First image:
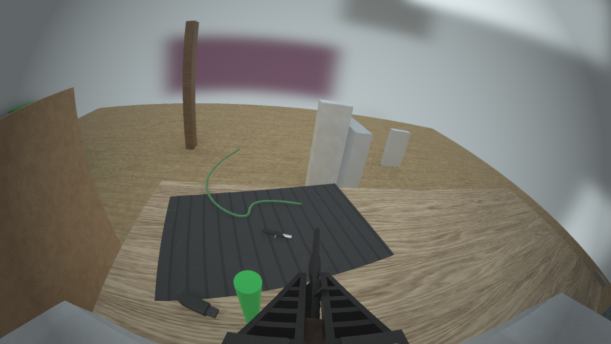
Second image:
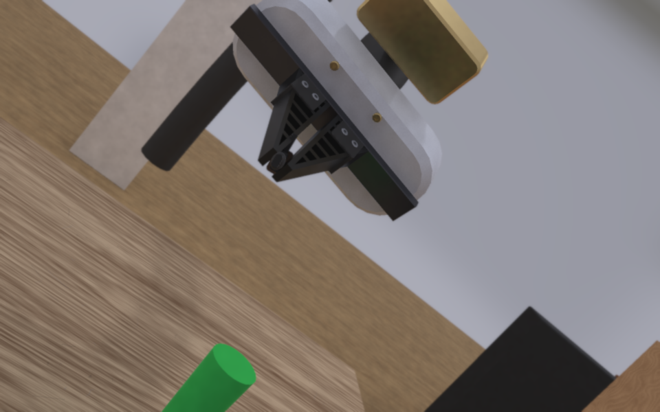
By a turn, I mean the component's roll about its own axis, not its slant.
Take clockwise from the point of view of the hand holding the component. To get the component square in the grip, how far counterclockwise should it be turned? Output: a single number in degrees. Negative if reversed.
+18

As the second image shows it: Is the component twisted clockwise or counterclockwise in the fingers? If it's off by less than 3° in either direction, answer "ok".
Counterclockwise

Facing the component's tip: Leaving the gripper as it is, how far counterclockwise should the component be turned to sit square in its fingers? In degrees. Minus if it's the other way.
-18

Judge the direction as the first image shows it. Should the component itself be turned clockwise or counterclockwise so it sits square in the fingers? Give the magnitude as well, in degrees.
18° counterclockwise
